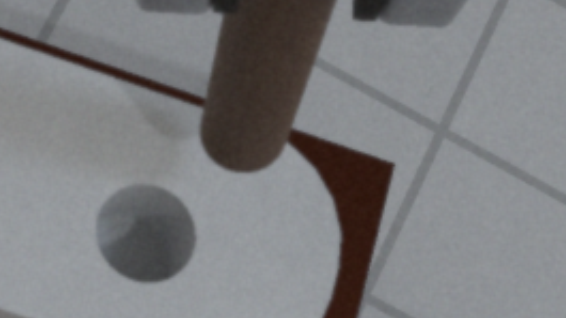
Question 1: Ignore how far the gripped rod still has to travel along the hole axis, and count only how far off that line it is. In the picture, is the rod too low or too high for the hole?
It's too high in the picture.

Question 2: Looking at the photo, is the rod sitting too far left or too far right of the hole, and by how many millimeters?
Too far right, 7 mm

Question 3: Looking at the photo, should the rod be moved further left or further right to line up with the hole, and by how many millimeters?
Further left, 7 mm

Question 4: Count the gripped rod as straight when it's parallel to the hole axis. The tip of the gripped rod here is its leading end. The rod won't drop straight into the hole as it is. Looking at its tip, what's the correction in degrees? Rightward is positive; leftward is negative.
-11.7°

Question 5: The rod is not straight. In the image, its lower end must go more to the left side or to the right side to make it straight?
left

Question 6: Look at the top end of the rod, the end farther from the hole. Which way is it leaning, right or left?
Left
